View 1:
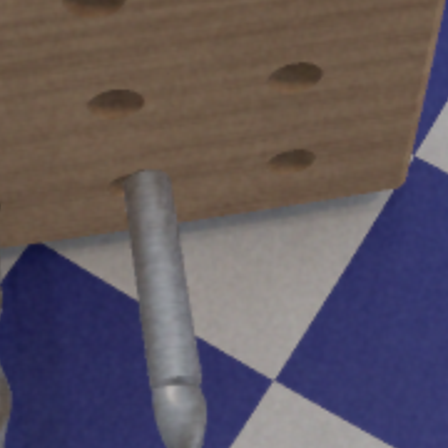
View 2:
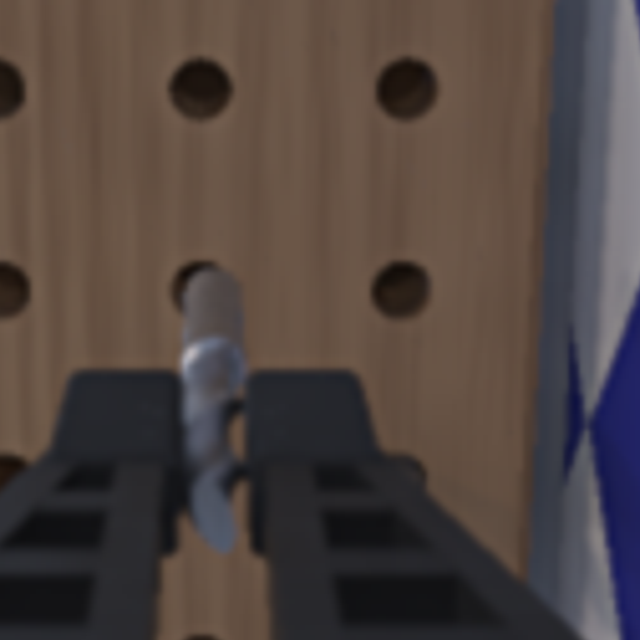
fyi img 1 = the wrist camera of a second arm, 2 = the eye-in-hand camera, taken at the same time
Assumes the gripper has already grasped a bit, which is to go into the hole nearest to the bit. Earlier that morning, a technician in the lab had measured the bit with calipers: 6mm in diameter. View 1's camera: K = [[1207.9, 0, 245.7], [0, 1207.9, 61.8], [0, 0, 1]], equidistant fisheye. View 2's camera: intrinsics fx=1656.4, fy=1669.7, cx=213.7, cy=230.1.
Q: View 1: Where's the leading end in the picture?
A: [146, 177]
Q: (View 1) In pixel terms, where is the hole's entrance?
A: [115, 104]
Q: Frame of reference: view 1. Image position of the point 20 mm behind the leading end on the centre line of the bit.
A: [167, 328]
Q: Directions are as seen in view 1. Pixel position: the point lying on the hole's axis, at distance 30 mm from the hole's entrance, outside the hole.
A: [145, 324]
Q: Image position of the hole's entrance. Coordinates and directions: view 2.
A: [201, 290]
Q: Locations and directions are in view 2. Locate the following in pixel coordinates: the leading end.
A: [213, 293]
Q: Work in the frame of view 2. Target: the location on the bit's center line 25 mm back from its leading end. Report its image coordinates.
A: [213, 363]
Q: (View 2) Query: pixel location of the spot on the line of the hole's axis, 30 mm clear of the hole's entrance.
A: [198, 371]
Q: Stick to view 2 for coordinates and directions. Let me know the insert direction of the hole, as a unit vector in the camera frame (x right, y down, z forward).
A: [0.00, -0.23, 0.97]
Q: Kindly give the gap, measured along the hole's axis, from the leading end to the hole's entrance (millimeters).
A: 10.3
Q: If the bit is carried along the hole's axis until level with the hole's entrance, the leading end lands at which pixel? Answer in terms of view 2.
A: [213, 269]
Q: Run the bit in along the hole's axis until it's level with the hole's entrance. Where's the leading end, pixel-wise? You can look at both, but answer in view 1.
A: [136, 107]
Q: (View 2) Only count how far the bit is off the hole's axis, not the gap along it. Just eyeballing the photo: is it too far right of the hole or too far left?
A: It's too far right.
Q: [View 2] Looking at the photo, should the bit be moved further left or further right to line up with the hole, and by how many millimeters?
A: Further left, 1.5 mm
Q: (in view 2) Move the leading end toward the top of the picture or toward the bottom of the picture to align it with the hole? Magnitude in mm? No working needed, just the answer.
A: 2.5 mm down
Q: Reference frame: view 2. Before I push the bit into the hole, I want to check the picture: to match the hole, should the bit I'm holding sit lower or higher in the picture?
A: lower
